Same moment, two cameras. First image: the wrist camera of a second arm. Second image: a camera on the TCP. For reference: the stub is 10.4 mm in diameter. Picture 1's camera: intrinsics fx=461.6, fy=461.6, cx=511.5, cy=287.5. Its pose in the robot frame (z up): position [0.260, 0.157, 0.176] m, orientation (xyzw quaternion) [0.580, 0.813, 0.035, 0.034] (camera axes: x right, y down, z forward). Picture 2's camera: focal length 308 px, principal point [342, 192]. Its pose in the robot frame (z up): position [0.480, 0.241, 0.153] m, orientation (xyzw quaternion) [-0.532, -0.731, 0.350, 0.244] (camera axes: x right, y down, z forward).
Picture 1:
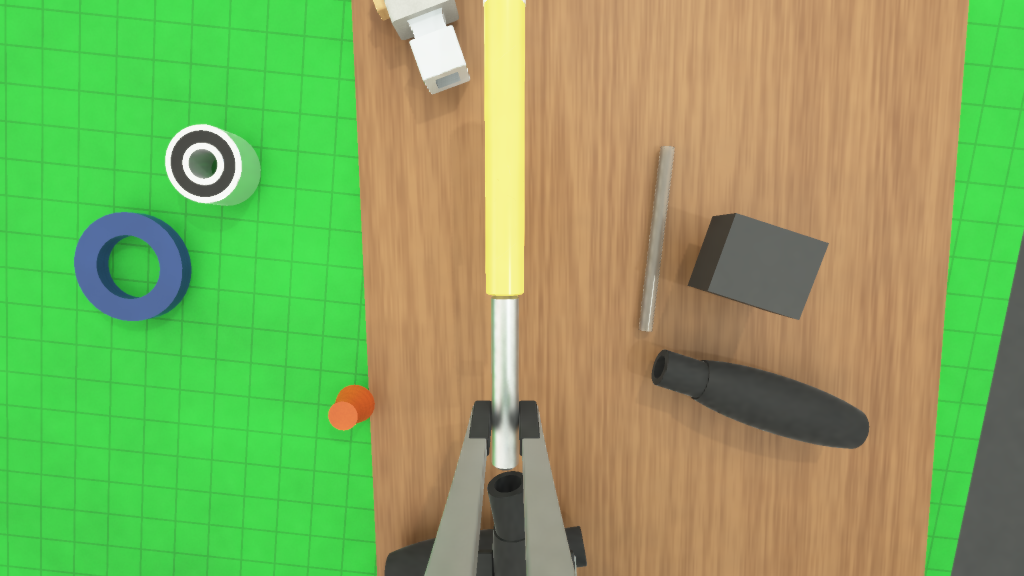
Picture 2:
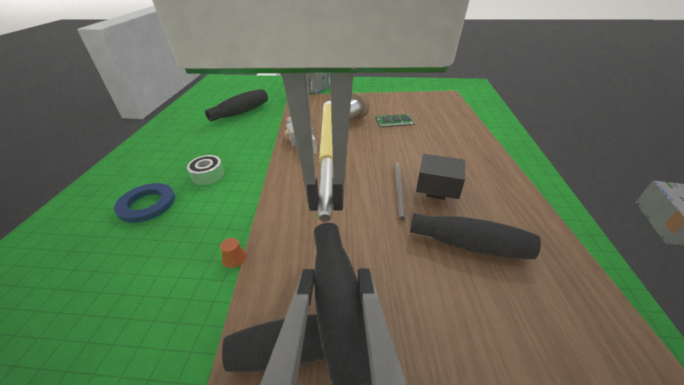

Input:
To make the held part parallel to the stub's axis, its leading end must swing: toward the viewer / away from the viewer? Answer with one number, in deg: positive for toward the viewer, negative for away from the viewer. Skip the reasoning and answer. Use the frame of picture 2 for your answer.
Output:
-4
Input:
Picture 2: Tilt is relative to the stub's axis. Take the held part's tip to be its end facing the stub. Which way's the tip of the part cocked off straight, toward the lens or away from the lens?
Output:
Toward
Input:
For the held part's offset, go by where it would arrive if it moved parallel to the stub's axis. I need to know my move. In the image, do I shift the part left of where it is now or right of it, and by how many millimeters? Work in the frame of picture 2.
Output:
Left of it, 1.2 mm
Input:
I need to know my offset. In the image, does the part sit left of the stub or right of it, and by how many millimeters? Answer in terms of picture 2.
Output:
Right of it, 1.2 mm
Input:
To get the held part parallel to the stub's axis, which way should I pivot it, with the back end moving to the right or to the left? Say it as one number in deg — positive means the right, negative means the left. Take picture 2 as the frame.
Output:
-10
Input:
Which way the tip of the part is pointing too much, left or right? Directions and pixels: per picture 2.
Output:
It points too much to the left.
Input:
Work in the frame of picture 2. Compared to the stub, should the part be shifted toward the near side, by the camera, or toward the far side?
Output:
Toward the near side, 2.5 mm.
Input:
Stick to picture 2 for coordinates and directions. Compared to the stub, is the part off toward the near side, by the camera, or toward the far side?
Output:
Toward the far side, 2.5 mm.
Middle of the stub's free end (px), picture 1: [505, 465]
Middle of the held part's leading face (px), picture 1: [507, 483]
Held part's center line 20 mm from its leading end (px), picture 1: [516, 527]
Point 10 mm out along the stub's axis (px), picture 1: [505, 490]
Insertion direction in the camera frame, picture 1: [0.00, -0.99, -0.12]
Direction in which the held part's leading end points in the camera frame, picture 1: [-0.17, -0.97, -0.20]
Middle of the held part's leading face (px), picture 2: [326, 230]
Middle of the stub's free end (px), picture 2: [324, 218]
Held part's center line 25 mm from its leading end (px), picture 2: [332, 262]
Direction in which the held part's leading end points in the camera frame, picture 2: [-0.18, -0.70, 0.69]
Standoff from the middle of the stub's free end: 8.7 mm
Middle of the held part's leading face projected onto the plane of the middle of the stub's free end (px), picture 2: [326, 220]
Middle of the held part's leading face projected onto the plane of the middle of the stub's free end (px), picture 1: [507, 462]
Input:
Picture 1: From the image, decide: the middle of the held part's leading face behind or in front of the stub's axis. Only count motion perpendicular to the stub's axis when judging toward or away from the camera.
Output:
Behind
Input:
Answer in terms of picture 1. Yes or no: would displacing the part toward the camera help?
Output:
Yes
